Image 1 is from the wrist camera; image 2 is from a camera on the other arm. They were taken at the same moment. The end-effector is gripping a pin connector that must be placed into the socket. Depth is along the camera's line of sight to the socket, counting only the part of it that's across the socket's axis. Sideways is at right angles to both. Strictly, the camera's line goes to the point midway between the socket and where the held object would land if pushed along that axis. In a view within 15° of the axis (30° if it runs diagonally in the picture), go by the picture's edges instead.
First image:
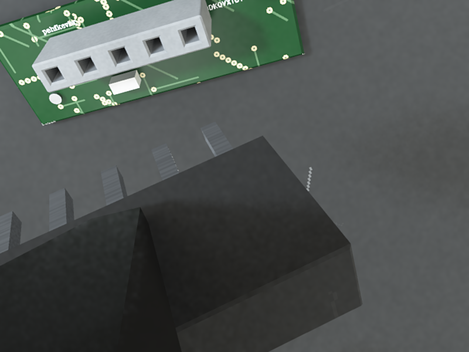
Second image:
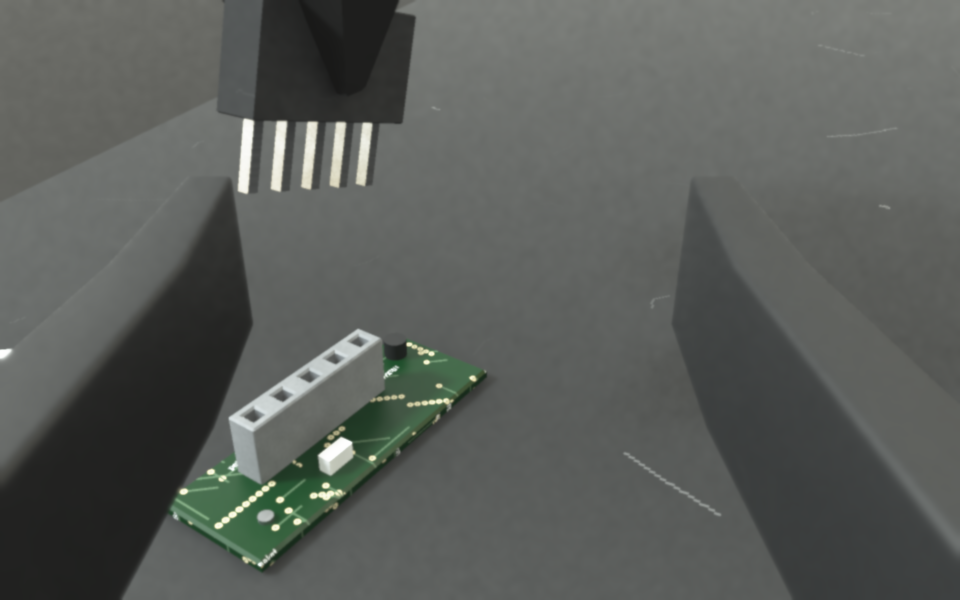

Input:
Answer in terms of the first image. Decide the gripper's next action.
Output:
Swing the pin connector's tail end 13° to the left and 13° further from the camera, pivoting on its leading end. Shift the pin connector 4.5 mm to the left and 3.2 mm further from the camera. Then slide it straight in.
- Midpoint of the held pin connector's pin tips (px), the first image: (111, 174)
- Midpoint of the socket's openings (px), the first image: (120, 56)
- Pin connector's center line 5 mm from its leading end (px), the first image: (115, 193)
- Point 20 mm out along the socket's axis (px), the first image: (103, 105)
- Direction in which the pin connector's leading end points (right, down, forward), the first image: [-0.31, -0.51, 0.80]
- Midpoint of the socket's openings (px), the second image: (309, 374)
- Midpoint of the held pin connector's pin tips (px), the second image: (310, 188)
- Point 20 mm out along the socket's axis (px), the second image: (300, 294)
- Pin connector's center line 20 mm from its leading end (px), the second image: (321, 82)
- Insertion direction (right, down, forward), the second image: [0.00, 0.85, 0.52]
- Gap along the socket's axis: 41.4 mm
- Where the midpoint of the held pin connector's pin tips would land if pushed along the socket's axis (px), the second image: (328, 363)
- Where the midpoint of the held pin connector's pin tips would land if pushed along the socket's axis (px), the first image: (144, 51)
